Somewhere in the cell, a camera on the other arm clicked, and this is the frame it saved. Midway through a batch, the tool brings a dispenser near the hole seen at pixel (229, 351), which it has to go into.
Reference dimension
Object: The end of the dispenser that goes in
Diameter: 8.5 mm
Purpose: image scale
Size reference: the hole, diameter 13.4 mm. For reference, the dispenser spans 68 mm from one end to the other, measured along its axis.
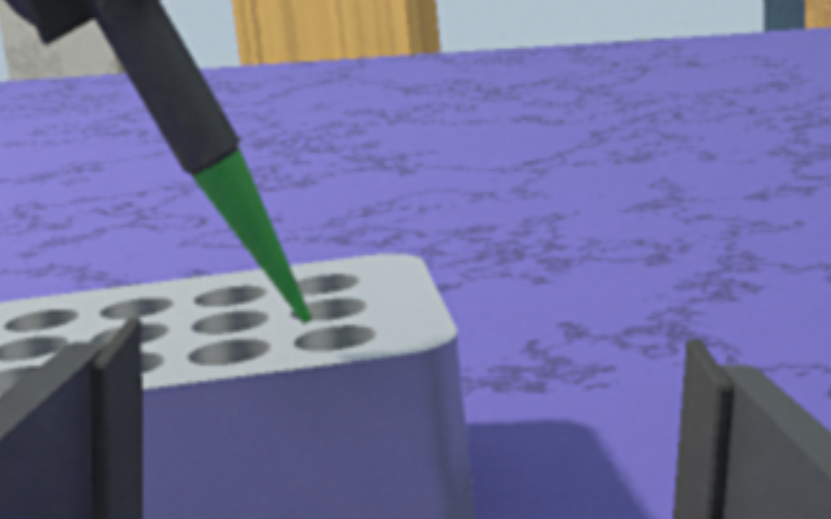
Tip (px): [308, 321]
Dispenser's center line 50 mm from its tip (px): [140, 32]
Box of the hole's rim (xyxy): [187, 338, 271, 365]
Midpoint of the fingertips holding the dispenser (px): [125, 8]
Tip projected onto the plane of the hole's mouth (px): [312, 356]
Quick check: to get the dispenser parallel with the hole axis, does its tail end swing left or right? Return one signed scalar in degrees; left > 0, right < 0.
-22.1
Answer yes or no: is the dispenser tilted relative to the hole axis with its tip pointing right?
Yes
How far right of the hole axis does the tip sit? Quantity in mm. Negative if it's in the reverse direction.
12.7
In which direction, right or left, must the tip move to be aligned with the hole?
Left
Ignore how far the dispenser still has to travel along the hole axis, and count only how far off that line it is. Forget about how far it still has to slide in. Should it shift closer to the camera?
No
